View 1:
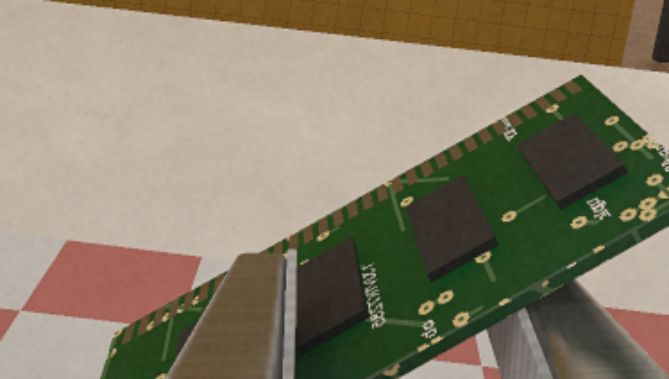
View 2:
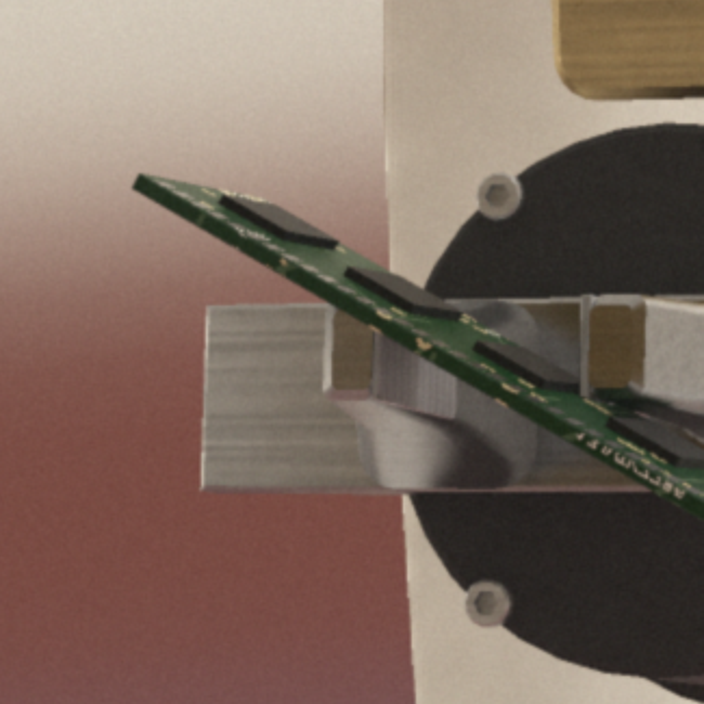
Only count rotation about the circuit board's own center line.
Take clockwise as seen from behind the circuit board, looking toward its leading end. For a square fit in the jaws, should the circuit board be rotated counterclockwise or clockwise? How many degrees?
30 degrees clockwise
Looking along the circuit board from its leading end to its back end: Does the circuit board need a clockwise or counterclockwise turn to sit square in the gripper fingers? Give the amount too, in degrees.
30 degrees counterclockwise
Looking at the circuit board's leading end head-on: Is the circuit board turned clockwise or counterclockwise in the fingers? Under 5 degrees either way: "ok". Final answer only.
Clockwise
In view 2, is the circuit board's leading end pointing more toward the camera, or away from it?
Toward
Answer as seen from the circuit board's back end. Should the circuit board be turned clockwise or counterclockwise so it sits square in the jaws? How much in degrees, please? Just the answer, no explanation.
30 degrees clockwise
